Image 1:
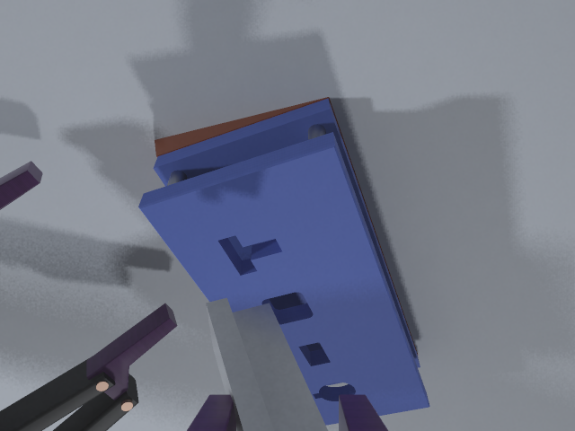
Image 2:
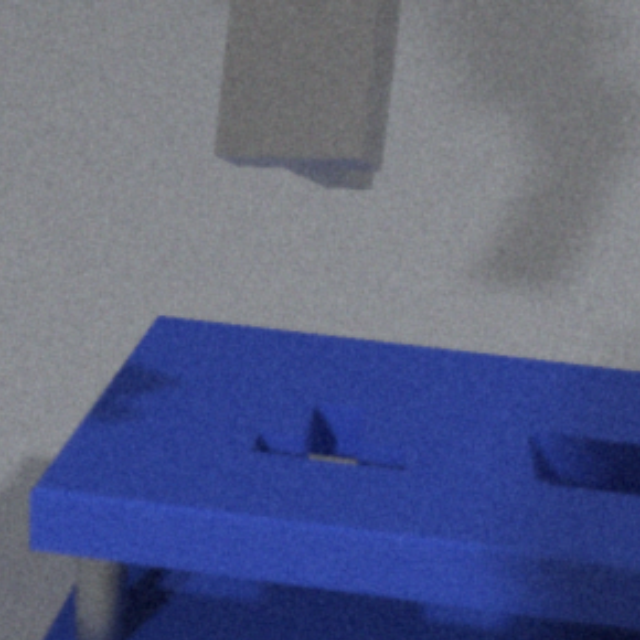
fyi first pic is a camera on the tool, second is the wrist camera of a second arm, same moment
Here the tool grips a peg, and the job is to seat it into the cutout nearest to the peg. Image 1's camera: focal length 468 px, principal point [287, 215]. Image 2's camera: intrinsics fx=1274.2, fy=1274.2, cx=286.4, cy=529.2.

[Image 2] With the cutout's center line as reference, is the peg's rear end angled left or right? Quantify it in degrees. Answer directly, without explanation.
1 degree right

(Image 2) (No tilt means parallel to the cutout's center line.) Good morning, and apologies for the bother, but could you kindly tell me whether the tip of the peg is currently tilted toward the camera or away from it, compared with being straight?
Toward

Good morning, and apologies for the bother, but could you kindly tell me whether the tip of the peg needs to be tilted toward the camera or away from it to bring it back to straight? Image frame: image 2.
Away

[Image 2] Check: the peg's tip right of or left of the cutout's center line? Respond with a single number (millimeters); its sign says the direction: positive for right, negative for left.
-4

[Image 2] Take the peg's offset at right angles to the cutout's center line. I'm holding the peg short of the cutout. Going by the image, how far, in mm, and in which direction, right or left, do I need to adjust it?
4 mm, right

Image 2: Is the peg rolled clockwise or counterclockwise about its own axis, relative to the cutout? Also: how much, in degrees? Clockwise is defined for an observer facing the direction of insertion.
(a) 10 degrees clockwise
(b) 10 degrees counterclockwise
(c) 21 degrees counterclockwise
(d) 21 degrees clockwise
d
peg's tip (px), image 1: [240, 318]
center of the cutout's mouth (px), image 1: [253, 251]
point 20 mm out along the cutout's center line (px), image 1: [249, 307]
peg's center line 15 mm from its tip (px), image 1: [257, 365]
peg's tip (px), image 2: [319, 174]
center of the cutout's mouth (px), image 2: [334, 431]
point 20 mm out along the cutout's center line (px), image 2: [353, 243]
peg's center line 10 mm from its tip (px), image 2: [331, 67]
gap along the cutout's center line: 26 mm
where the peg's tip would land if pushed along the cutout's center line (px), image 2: [296, 428]
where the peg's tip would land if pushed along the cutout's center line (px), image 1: [247, 242]
